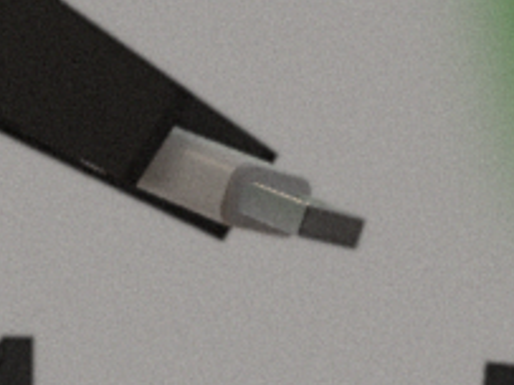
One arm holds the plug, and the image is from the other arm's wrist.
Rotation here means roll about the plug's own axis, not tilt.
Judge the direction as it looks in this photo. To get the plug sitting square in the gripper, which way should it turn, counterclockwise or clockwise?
clockwise
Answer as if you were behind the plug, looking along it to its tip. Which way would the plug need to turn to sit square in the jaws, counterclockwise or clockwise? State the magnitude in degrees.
counterclockwise, 14°
